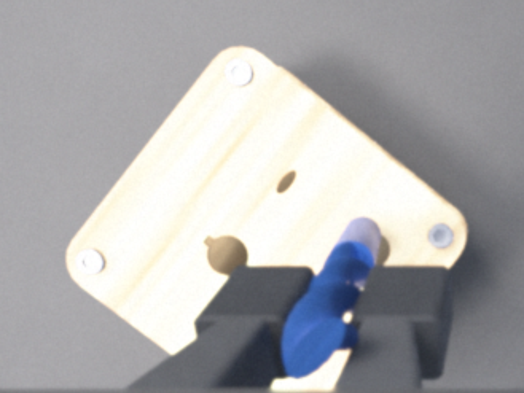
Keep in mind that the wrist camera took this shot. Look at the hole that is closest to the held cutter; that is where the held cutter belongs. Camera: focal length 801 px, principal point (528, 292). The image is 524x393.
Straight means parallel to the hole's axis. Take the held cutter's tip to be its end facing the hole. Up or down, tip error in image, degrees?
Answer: Up 4°
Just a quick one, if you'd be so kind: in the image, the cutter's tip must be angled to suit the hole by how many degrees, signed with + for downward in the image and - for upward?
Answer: +4°
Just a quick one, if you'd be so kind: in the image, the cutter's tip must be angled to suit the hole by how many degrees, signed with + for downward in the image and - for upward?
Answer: +4°
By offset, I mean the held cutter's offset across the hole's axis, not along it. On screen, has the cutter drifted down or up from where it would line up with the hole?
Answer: Up
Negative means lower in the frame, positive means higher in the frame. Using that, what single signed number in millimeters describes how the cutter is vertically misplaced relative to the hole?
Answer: +3.6 mm
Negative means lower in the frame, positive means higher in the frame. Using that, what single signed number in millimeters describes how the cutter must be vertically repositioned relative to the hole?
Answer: -3.6 mm
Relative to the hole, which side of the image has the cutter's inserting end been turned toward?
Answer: Left
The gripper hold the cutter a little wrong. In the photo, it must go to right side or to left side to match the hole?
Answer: Right side
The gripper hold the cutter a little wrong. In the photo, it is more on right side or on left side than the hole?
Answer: Left side
